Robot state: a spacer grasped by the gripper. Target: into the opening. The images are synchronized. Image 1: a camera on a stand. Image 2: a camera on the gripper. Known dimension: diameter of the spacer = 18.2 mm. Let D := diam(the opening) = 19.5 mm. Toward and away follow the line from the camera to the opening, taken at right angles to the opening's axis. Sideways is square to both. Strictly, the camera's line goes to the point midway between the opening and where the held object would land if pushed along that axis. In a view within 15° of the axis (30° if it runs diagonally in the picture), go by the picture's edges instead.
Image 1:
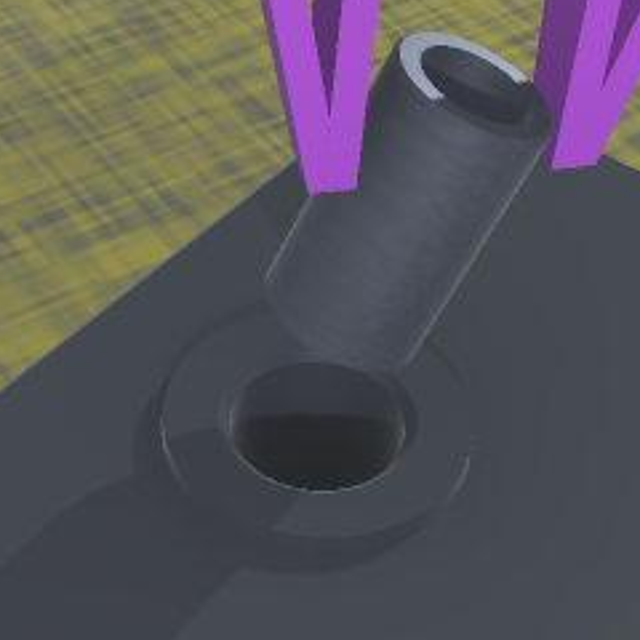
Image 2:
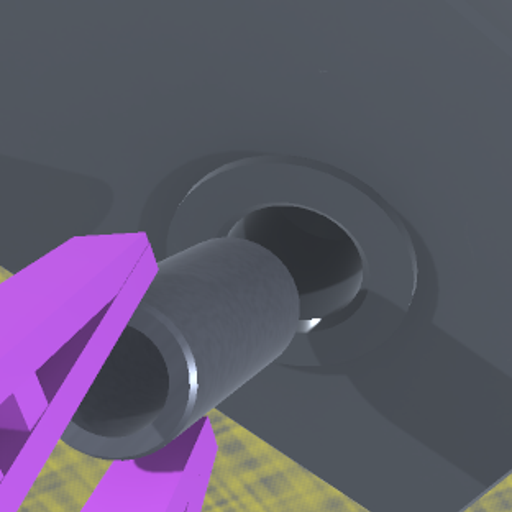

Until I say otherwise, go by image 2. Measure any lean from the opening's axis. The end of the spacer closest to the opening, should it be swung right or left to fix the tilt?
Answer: It should be swung left.

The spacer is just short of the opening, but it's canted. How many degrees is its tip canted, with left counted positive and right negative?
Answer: -13°

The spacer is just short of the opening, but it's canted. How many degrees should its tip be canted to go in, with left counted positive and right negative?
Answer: +13°

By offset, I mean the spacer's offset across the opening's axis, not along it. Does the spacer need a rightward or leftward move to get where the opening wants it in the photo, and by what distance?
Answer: Rightward, 5 mm

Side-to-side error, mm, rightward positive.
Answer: -5 mm

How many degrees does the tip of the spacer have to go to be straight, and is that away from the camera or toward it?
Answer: 18°, toward the camera

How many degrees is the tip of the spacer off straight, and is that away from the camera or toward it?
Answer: 18°, away from the camera

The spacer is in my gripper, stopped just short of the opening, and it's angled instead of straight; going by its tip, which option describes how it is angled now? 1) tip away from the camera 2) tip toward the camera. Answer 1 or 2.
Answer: 1
